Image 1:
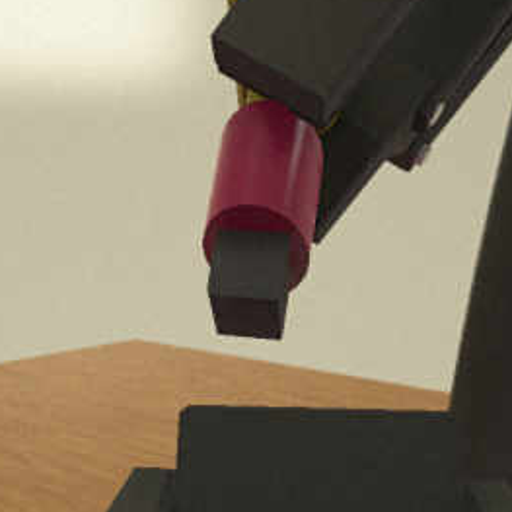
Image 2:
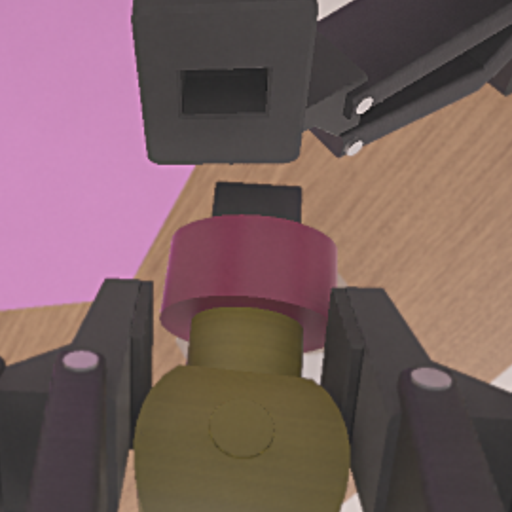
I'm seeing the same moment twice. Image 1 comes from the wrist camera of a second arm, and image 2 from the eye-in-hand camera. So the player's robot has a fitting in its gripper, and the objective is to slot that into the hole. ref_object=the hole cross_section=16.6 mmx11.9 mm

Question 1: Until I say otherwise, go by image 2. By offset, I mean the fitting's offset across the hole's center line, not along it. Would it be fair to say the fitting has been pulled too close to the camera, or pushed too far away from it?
pushed

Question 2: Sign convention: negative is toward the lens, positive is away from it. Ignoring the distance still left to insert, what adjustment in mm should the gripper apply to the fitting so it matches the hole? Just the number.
-12

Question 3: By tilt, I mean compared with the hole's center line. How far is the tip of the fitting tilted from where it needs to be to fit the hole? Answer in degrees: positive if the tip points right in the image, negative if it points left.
+3°

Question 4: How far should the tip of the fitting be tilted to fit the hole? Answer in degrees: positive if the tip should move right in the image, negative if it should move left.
-3°

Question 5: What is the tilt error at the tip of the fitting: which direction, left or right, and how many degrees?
Right, 3°

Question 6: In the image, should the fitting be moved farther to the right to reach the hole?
No

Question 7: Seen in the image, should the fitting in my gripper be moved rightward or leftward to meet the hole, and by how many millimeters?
Leftward, 7 mm

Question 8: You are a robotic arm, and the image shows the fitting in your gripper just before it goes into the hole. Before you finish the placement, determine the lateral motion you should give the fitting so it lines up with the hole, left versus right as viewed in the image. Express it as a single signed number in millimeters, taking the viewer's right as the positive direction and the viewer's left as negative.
-7 mm

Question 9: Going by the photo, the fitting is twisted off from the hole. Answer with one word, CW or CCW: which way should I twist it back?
CCW

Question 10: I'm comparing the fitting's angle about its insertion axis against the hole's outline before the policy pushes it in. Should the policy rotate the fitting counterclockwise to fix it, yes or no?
Yes.

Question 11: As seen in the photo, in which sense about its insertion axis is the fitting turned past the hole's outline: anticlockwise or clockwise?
clockwise

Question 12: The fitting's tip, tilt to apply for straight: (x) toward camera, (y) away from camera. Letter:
x

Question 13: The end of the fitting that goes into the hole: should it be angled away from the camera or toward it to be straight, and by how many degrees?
Toward the camera, 6°
